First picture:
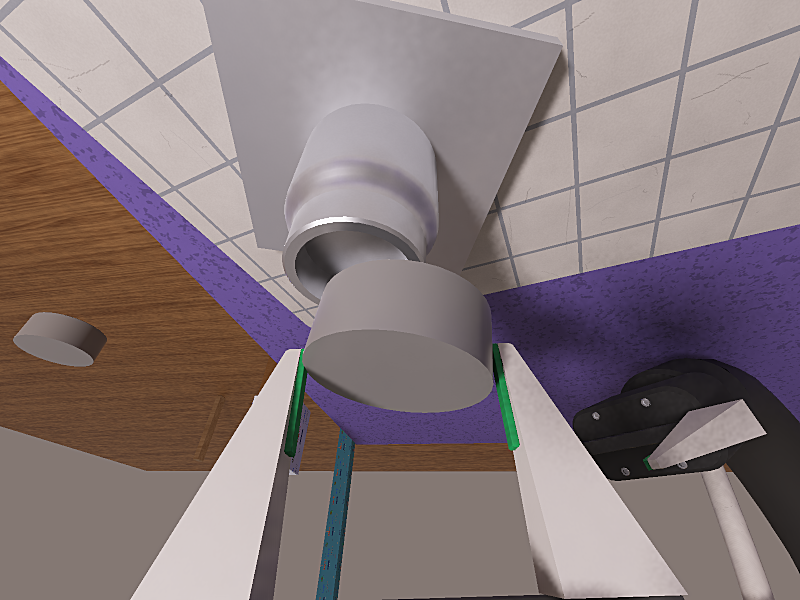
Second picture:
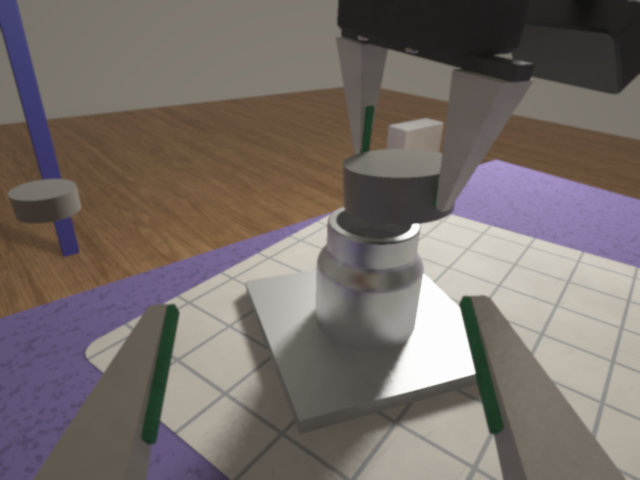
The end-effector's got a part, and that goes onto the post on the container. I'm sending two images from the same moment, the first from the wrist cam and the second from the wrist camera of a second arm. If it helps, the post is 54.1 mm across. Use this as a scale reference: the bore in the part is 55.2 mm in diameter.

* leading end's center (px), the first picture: (405, 316)
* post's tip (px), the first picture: (354, 275)
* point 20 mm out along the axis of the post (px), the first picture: (347, 319)
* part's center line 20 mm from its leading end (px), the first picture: (397, 369)
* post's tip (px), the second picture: (373, 221)
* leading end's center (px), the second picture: (398, 205)
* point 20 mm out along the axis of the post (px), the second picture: (376, 189)
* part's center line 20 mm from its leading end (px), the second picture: (399, 168)
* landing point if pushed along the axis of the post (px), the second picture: (394, 235)
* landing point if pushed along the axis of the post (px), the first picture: (406, 277)

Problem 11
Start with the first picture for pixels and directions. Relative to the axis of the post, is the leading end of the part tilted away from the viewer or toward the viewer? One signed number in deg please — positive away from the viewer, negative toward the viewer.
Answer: -2

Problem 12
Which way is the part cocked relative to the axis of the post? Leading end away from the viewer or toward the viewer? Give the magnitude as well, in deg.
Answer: toward, 2 degrees

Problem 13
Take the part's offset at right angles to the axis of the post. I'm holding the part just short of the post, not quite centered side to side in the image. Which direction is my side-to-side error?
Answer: Rightward.

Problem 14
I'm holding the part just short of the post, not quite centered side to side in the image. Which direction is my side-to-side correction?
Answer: Leftward.

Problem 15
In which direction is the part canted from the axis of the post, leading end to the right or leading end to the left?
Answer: right

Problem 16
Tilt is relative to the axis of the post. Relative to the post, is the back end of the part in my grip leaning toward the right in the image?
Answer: No
